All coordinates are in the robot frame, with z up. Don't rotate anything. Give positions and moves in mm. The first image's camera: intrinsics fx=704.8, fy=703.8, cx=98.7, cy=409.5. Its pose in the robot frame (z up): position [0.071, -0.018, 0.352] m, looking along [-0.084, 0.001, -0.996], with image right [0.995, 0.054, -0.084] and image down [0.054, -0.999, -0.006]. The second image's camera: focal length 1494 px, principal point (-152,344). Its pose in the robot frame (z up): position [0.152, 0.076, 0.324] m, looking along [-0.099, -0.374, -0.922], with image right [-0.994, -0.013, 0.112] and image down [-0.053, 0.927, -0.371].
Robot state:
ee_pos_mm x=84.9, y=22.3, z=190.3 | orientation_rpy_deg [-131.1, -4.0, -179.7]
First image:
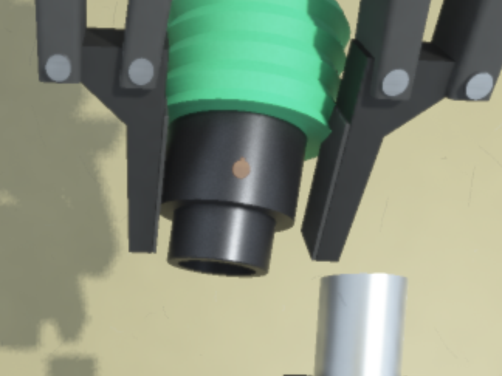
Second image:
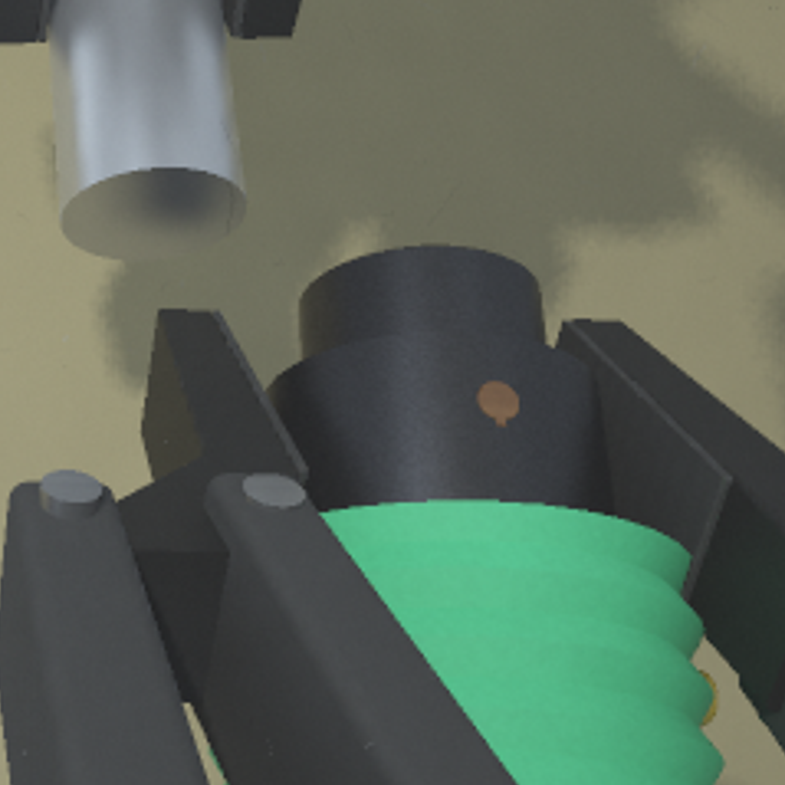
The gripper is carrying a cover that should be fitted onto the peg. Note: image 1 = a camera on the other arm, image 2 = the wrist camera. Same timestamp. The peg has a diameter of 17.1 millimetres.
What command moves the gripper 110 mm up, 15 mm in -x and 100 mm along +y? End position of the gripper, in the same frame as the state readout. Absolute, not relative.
x=69.9, y=122.3, z=300.3
